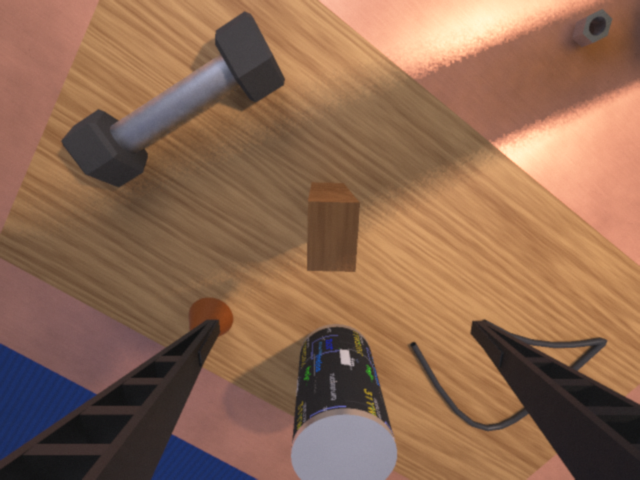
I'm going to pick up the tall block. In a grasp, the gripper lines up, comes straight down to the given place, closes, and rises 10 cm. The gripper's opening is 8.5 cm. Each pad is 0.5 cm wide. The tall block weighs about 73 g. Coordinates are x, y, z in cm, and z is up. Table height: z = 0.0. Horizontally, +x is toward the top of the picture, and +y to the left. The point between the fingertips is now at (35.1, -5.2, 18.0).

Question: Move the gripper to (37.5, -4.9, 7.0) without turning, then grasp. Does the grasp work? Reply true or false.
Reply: true
